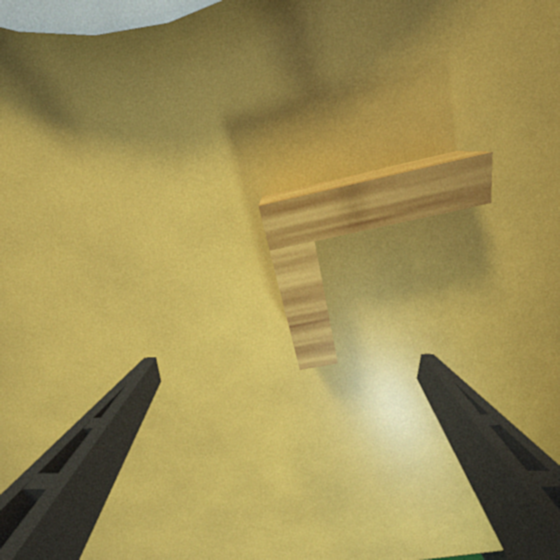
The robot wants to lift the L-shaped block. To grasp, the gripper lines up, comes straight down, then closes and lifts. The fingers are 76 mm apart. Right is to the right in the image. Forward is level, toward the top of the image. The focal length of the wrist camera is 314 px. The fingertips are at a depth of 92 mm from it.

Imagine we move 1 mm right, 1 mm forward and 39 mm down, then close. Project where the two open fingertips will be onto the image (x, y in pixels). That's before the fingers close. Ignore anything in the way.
(196, 304) and (384, 301)

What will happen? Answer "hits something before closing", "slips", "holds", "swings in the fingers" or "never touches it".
holds
